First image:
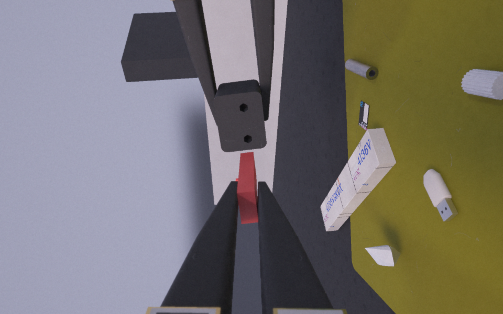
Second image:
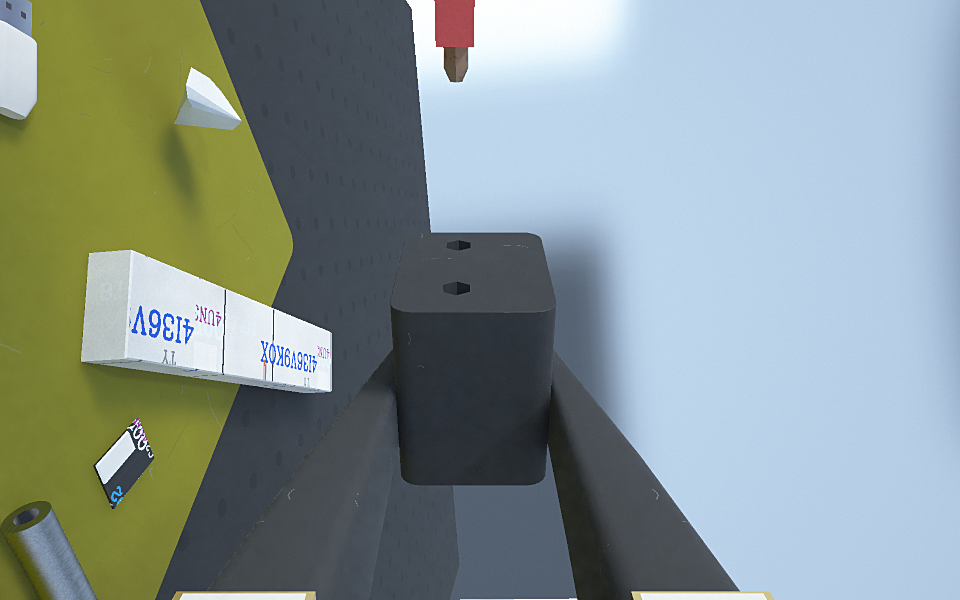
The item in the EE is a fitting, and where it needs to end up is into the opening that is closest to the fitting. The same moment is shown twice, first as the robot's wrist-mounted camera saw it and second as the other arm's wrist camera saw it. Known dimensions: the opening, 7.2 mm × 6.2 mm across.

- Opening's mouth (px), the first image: (247, 139)
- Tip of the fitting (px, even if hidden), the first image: (248, 160)
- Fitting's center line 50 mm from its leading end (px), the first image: (248, 189)
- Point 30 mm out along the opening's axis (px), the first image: (248, 153)
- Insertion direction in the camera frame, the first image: [-0.01, -0.39, 0.92]
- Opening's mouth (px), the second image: (458, 245)
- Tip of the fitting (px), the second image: (456, 80)
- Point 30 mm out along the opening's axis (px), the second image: (457, 130)
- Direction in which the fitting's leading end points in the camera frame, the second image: [0.00, 0.85, 0.53]
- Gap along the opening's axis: 41.4 mm
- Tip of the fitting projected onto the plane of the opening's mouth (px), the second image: (458, 245)
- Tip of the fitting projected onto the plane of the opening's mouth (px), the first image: (248, 139)
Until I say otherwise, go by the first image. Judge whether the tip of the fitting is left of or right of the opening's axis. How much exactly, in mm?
Right, 0.2 mm
